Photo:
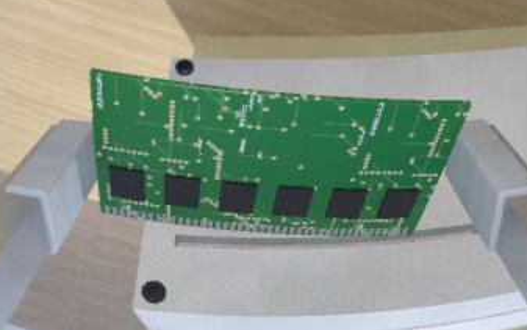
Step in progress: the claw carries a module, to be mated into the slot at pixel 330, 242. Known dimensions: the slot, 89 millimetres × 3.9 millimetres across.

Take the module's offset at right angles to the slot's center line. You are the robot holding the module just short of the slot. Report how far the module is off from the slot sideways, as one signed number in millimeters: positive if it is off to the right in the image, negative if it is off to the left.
-20.0 mm

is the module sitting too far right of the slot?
no

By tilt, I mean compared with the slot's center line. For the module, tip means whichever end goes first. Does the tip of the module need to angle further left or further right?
Further right

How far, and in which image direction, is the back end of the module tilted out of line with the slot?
6° to the right

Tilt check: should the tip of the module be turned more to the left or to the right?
right

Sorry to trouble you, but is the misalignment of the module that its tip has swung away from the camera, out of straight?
No

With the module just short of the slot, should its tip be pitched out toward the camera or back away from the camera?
Back away from the camera

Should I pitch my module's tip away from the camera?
Yes.
